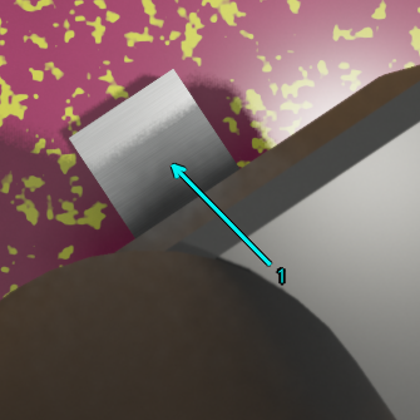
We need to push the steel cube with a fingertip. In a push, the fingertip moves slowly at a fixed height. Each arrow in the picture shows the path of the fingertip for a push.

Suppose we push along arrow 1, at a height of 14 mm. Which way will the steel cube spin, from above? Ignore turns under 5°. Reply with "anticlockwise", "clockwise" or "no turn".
no turn
